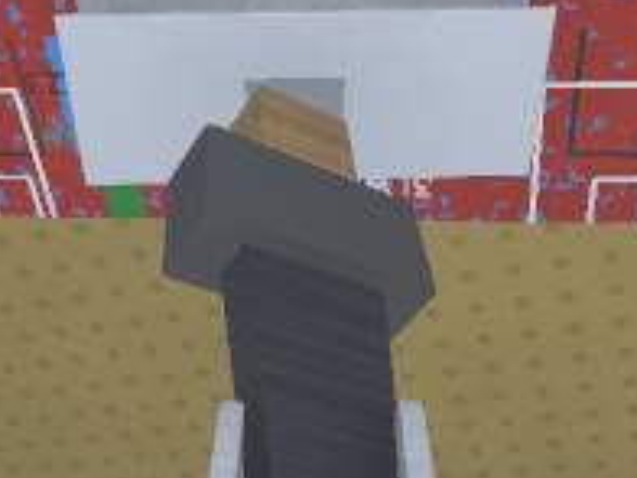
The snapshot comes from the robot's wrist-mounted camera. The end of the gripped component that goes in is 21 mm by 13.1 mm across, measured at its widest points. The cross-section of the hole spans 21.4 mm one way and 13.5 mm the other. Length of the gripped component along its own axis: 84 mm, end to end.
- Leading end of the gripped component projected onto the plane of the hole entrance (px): (286, 93)

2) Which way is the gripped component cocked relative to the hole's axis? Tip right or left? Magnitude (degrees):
Left, 4°

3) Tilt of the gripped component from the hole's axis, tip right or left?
Left
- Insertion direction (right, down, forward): [-0.04, -0.54, 0.84]
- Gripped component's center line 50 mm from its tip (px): (308, 320)
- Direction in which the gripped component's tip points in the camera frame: [-0.10, -0.60, 0.79]

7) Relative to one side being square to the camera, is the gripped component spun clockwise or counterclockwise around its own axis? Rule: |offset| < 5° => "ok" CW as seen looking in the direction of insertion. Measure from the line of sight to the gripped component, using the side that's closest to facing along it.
Clockwise

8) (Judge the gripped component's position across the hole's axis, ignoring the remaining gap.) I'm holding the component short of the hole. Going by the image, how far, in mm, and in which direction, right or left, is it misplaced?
1.9 mm, left

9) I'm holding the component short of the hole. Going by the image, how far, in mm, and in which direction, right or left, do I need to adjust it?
1.9 mm, right

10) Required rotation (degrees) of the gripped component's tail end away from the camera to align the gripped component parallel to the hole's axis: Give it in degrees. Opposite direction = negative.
-5

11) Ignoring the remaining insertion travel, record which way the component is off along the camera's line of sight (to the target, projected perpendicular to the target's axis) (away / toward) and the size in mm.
Toward, 3.3 mm

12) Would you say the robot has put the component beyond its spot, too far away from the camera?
No
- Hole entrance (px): (295, 105)

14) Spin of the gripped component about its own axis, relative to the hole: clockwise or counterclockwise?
Clockwise

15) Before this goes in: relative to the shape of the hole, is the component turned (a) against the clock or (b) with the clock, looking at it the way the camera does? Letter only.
b
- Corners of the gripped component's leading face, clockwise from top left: (259, 84), (343, 120), (312, 160), (230, 127)

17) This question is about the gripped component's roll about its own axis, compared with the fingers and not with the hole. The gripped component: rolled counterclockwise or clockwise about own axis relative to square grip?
Clockwise
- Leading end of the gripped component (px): (286, 123)
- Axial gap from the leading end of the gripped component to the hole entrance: 11.9 mm
